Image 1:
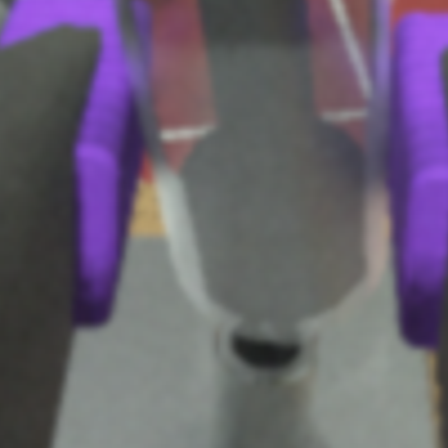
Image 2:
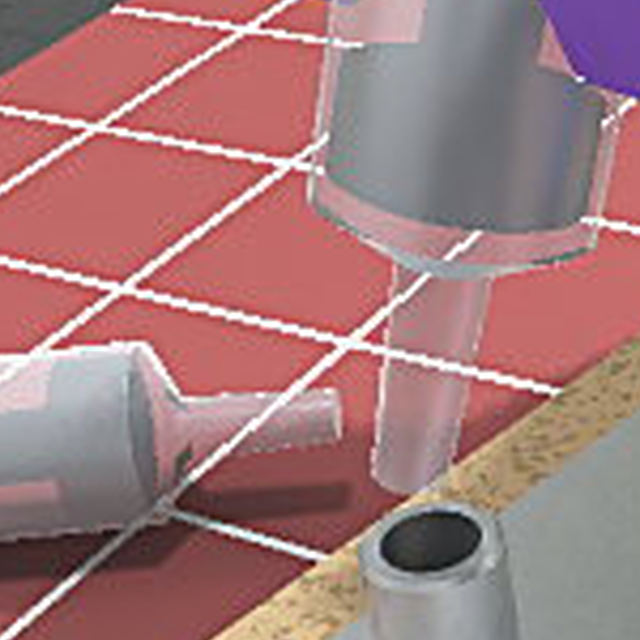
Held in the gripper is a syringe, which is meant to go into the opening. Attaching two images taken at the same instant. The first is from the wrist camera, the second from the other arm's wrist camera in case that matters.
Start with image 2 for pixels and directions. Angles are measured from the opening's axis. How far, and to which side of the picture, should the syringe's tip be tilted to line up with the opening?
18° to the right
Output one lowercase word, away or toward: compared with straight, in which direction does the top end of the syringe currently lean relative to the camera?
away
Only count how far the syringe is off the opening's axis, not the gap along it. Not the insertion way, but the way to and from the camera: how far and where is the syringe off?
2 mm too far from the camera
